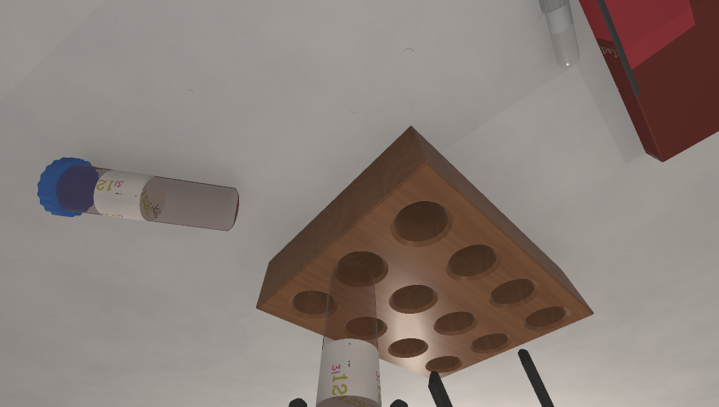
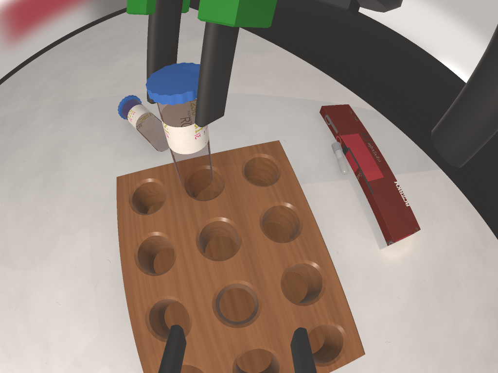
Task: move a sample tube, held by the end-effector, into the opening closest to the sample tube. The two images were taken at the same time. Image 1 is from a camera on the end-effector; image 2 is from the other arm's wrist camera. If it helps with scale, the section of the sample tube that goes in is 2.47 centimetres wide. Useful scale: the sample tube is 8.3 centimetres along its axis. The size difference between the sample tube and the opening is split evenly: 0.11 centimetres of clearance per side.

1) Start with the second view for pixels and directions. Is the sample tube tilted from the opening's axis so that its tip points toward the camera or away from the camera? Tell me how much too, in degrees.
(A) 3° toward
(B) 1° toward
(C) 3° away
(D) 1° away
A

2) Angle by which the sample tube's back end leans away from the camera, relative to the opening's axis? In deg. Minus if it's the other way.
3

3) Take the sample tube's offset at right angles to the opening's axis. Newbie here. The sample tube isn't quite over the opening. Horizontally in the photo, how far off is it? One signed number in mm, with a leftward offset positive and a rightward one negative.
+5.1 mm

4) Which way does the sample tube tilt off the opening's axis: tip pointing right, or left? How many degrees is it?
left, 1°

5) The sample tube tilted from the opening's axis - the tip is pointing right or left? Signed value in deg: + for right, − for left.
-1

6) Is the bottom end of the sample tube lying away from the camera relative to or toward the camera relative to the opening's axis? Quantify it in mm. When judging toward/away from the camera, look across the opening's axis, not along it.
away, 2.3 mm

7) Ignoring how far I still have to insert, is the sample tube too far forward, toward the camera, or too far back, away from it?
It's too far back.
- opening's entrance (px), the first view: (360, 270)
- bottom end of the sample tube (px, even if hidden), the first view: (352, 279)
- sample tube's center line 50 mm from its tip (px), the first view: (349, 376)
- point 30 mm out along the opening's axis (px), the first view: (363, 320)
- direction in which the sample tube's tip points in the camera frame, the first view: [0.00, -0.56, 0.83]
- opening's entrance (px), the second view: (204, 182)
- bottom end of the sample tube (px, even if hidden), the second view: (196, 178)
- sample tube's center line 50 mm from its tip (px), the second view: (186, 127)
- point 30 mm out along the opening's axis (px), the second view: (199, 158)
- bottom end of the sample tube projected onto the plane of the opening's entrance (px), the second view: (197, 181)
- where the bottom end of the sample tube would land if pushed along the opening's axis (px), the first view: (351, 273)

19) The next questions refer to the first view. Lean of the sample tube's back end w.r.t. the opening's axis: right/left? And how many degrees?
left, 2°
